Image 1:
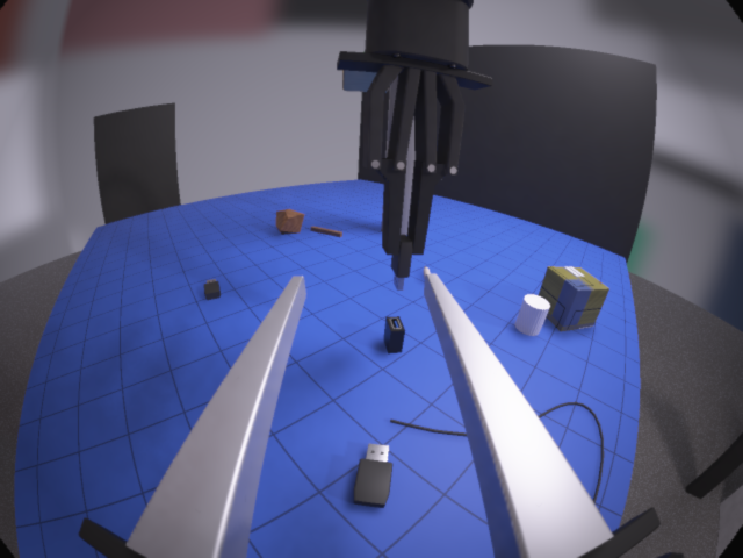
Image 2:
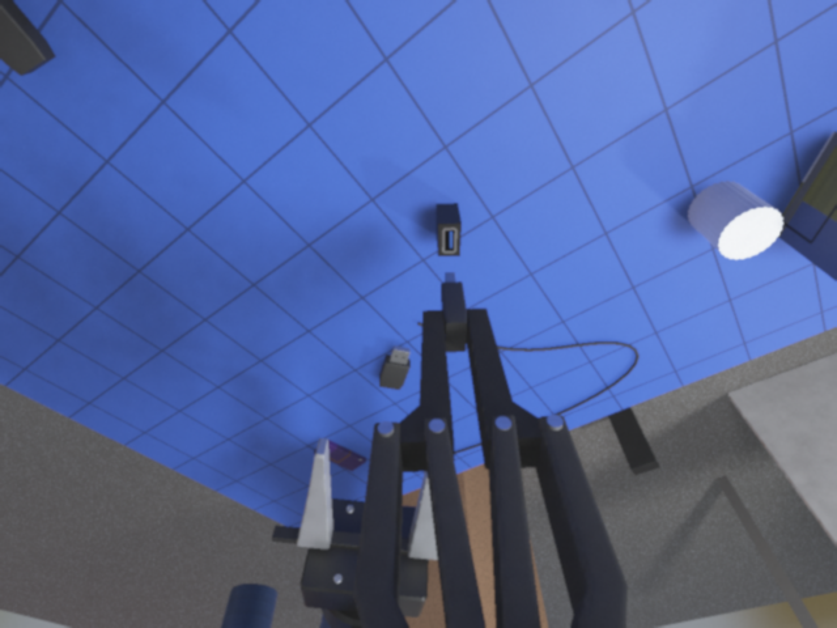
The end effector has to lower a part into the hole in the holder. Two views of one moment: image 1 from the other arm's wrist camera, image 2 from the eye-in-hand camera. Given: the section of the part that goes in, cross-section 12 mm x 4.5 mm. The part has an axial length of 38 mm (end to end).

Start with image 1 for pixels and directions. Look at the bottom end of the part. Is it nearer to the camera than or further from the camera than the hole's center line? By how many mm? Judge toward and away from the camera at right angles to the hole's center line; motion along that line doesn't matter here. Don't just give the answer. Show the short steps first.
Image 1: leading end at (398, 286), hole at (395, 323)
Image 2: leading end at (449, 282), hole at (449, 240)
Let g be the gap along the axis, d the offset away from image 1's camera, and s the offset to the right in image 1
s ≈ -1.5 mm
In image 1 it looks 26.6 mm out along the axis: 0.81 g + 0.59 d = 26.6
In image 2 it looks 18.9 mm out along the axis: 0.5 g - 0.78 d + 0.37 s = 18.9
Solving: g = 34.8 mm, d = -2.7 mm
=> nearer, 2.7 mm
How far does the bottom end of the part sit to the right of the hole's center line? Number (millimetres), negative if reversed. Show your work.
Leading end at (398, 286), hole at (395, 323)
Gap along the axis ≈ 34.7 mm
Pushed straight in, it lands at (393, 324)
Its miss has a component of 1.9 px to the left
Scale that way ≈ 1.25 px/mm
Offset = 1.9 / 1.25 = 1.5 mm
=> -1.5
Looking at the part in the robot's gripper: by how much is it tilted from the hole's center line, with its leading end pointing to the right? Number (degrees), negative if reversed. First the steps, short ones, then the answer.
Leading end at (398, 286)
30 mm back along its center line: (402, 248)
If it were straight, that would be at (402, 248)
The difference has a component of 0.0 px to the right
At about 1.45 px/mm, that's 0.0 / 1.45 = 0.0 mm
Its tail end leans asin(0.0 / 30) = 0° that way
=> 0
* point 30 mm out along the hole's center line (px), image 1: (399, 291)
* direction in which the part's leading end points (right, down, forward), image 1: [-0.05, 0.89, 0.44]
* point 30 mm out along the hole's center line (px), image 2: (453, 273)
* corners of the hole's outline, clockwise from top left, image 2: (444, 230), (454, 229), (454, 251), (444, 251)
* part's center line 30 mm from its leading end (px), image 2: (454, 324)
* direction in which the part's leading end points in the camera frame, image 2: [-0.01, -0.63, 0.77]
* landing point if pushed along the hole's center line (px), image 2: (445, 244)
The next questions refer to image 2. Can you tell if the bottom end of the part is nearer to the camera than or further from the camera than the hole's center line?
further
